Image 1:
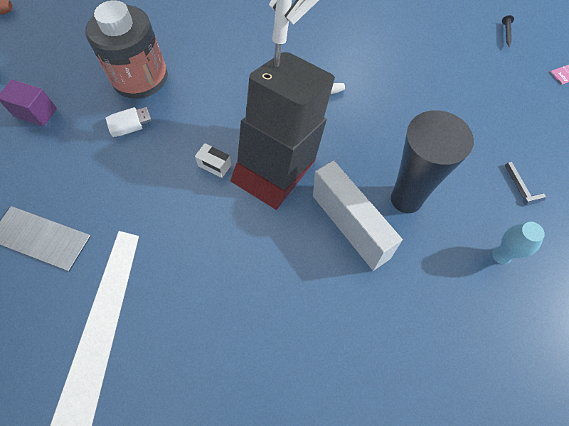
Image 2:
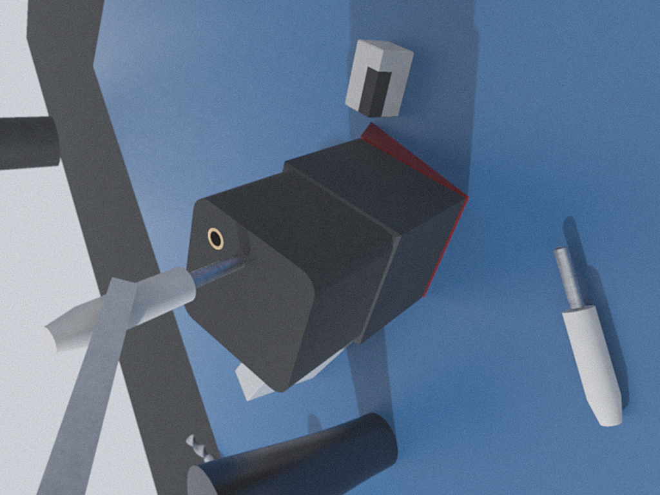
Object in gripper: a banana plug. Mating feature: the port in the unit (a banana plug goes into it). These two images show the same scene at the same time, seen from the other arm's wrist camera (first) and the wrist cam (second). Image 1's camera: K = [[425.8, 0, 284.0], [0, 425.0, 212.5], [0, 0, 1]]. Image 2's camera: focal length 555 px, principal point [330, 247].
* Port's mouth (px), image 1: [267, 76]
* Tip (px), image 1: [276, 65]
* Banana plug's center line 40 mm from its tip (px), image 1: [283, 5]
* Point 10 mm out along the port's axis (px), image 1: [269, 62]
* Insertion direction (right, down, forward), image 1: [-0.15, 0.62, 0.77]
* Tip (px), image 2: [241, 259]
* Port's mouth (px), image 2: [215, 238]
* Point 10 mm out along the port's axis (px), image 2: [185, 250]
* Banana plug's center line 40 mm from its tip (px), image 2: [96, 320]
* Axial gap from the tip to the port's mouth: 0.0018 m
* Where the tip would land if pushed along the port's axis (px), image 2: [246, 257]
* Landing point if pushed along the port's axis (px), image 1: [275, 68]
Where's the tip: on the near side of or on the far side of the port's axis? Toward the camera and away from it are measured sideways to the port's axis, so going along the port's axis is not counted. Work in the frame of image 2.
Near side
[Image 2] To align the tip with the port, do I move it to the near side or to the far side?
Far side
